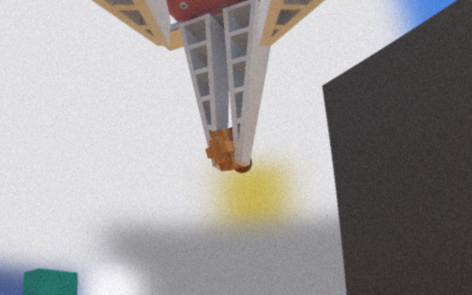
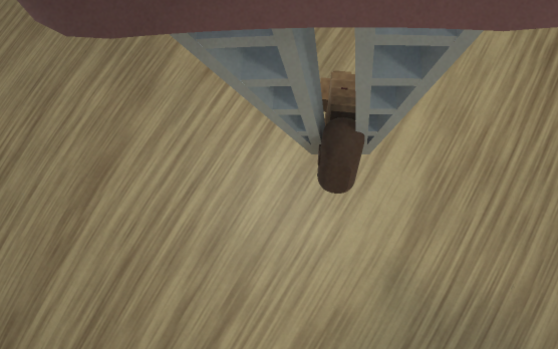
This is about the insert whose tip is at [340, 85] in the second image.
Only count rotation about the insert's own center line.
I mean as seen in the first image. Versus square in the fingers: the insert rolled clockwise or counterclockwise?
Counterclockwise
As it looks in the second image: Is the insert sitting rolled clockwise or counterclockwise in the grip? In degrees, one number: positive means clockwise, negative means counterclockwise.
8
